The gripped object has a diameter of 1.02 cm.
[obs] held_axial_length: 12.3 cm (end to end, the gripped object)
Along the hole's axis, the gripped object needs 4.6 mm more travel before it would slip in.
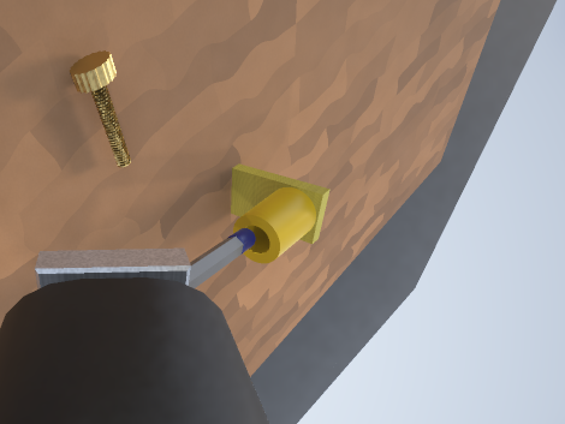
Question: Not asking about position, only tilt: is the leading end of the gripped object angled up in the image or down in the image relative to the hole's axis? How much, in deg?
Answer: Down, 1.6 degrees

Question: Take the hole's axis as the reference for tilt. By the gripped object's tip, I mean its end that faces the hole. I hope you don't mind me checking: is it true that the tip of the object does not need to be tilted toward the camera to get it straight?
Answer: No

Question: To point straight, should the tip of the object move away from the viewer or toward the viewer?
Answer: toward

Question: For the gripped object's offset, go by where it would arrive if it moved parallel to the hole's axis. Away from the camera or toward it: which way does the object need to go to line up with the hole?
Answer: away

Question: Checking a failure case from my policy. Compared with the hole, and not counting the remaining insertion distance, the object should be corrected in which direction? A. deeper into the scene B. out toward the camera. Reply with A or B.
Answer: A
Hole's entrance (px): (255, 239)
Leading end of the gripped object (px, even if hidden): (246, 237)
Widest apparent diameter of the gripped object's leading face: 17 px
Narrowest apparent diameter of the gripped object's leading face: 15 px
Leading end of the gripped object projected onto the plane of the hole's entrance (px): (252, 233)
